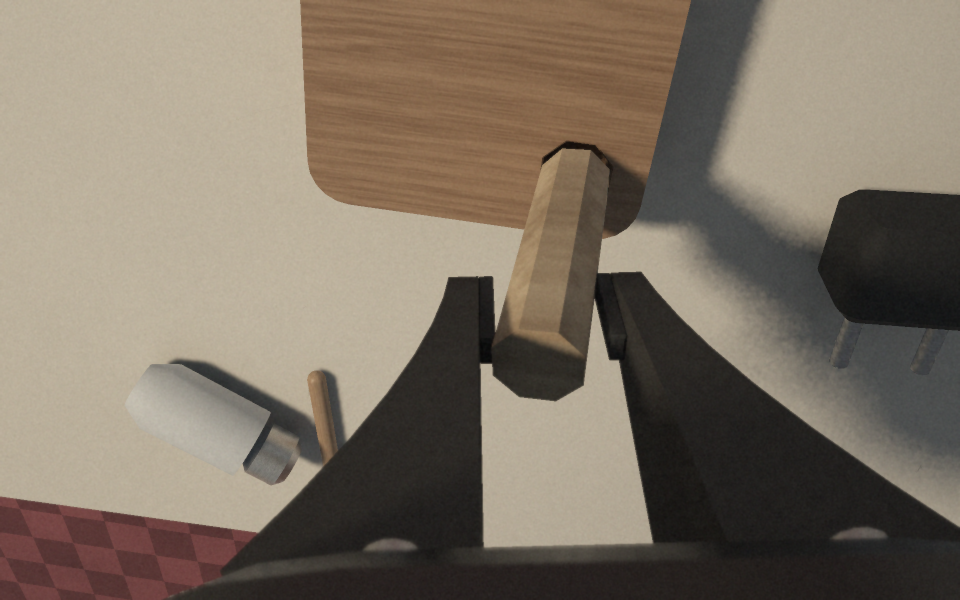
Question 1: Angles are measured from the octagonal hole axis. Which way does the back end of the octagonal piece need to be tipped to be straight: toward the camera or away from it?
The back end needs to be tipped toward the camera.

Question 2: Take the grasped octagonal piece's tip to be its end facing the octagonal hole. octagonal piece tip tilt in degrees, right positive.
4
